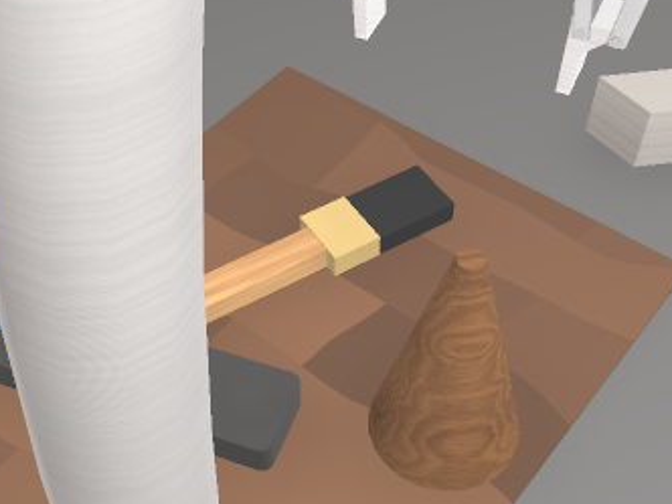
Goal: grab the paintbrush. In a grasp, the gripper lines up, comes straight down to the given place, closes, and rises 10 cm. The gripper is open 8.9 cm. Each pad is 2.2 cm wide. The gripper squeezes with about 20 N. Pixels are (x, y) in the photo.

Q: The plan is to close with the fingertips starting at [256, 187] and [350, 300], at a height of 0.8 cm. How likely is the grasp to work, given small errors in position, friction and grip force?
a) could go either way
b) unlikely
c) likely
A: c
